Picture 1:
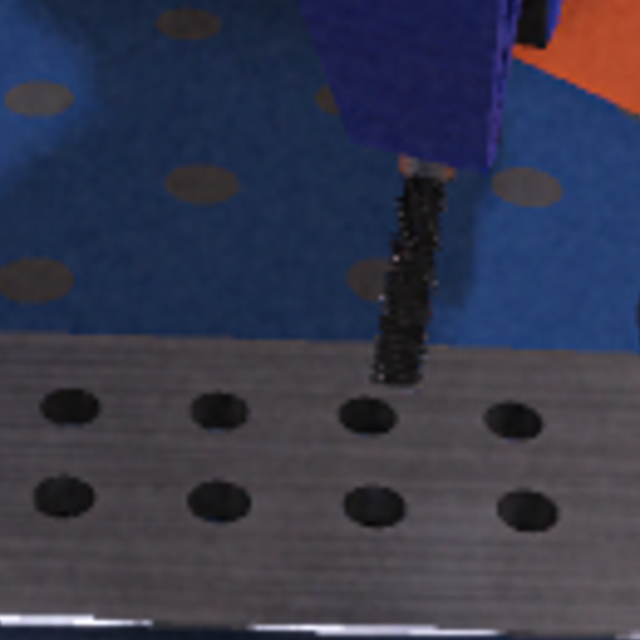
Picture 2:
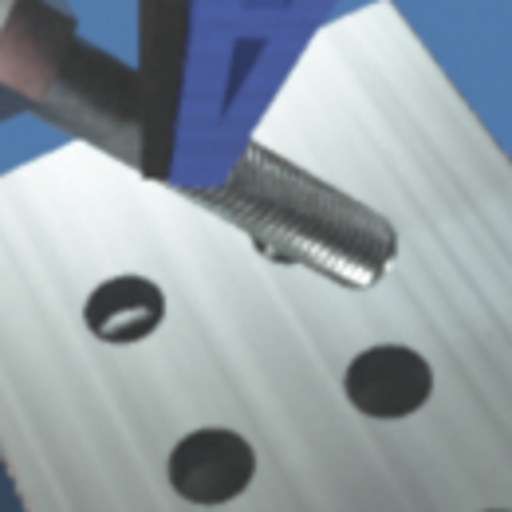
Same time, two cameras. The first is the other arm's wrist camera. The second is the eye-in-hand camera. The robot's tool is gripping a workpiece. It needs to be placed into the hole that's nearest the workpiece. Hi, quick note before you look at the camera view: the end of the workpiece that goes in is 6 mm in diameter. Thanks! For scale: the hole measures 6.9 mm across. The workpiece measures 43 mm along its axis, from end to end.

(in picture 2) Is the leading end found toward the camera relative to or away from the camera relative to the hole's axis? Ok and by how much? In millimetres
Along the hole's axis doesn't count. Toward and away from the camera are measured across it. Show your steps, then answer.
Picture 2: leading end at (366,253), hole at (388,381)
Picture 1: leading end at (395,386), hole at (374,506)
Let g be the gap along the axis, d the offset away from picture 2's camera, and s the offset to the right in picture 2
s ≈ -0.2 mm
In picture 2 it looks 9.3 mm out along the axis: 0.53 g + 0.85 d = 9.3
In picture 1 it looks 12.5 mm out along the axis: 0.75 g - 0.15 d - 0.64 s = 12.5
Solving: g = 16.6 mm, d = 0.6 mm
Answer: 0.6 mm away
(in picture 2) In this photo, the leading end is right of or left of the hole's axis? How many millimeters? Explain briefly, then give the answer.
Leading end at (366,253), hole at (388,381)
Gap along the axis ≈ 16.6 mm
Pushed straight in, it lands at (385,374)
Its miss has a component of 2.1 px left
Scale that way ≈ 13.03 px/mm
Offset = 2.1 / 13.03 = 0.2 mm
Answer: 0.2 mm left
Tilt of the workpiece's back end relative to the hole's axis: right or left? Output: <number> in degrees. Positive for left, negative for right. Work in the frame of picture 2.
31
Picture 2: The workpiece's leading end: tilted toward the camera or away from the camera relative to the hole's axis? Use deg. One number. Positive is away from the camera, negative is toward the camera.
6
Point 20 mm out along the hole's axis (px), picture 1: (391,359)
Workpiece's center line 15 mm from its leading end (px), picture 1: (416,242)
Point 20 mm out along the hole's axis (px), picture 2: (365,232)
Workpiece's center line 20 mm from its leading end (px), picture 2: (188,151)
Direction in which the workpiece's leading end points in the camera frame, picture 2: [0.69, 0.35, 0.63]
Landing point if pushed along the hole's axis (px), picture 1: (380,507)
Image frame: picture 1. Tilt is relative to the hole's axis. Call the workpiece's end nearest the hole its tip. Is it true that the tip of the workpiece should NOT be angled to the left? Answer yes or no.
yes
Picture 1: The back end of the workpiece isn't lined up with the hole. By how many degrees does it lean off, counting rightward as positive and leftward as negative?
+2°
